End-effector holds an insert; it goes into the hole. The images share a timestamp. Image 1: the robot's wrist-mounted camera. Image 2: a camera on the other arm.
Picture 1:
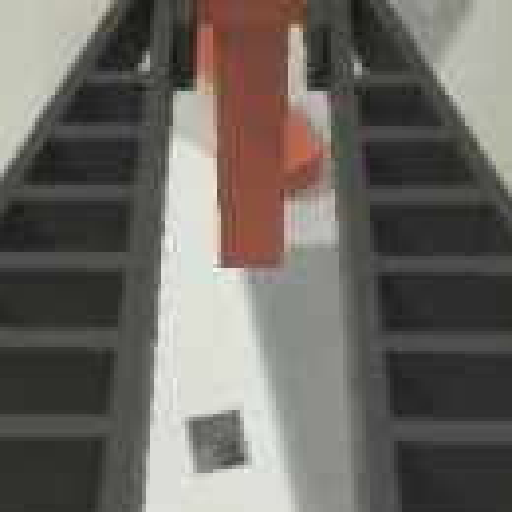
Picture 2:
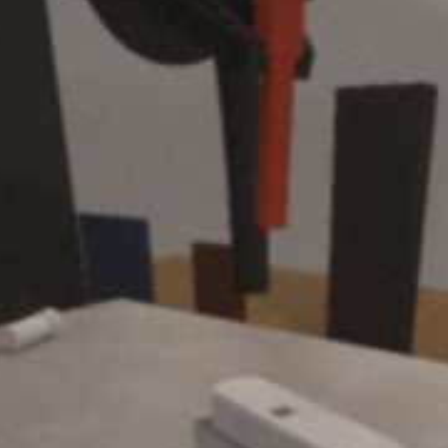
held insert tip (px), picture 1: [250, 239]
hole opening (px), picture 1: [218, 440]
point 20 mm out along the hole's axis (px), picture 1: [217, 396]
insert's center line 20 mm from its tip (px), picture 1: [250, 152]
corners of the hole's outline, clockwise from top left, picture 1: [186, 418], [240, 408], [251, 462], [196, 474]
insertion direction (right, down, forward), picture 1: [0.02, 0.62, 0.78]
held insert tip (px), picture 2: [271, 227]
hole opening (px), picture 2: [281, 411]
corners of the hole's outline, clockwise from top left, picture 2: [266, 410], [283, 405], [297, 411], [279, 417]
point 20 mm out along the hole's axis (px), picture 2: [281, 365]
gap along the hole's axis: 72 mm
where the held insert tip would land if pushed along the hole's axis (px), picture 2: [272, 414]
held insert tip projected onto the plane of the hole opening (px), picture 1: [247, 432]

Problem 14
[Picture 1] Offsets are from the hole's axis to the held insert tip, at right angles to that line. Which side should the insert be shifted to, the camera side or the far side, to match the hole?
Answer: The camera side, 1 mm.

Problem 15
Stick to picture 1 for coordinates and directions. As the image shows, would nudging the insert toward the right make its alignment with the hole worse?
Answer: Yes

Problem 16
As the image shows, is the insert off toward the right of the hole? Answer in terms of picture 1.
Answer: Yes

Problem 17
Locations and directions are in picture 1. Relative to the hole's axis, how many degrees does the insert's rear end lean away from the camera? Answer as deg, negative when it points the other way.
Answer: 5

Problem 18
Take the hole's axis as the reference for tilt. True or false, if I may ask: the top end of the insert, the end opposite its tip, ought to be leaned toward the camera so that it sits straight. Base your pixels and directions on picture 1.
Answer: True

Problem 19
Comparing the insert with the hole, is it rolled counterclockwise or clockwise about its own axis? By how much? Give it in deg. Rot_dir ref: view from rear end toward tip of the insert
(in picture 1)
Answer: clockwise, 12°

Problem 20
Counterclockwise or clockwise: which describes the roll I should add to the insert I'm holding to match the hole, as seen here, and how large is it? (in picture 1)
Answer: Counterclockwise, 12°.

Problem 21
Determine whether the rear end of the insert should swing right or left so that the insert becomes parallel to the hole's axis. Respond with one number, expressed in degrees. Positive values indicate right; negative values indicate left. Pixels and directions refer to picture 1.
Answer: 0
